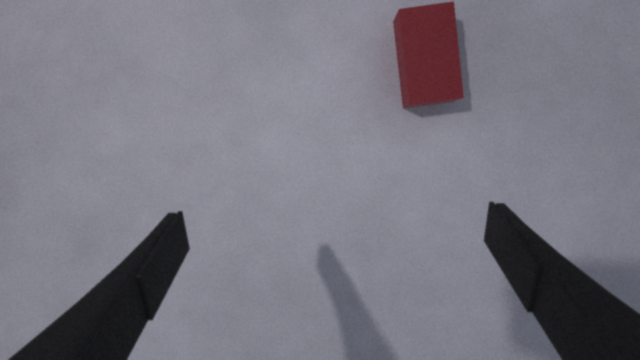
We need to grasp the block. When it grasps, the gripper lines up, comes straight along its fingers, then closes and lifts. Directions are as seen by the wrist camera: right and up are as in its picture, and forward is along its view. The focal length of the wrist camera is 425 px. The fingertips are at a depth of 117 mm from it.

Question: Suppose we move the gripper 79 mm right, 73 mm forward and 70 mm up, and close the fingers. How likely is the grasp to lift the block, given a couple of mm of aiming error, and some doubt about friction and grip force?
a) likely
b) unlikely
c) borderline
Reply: b
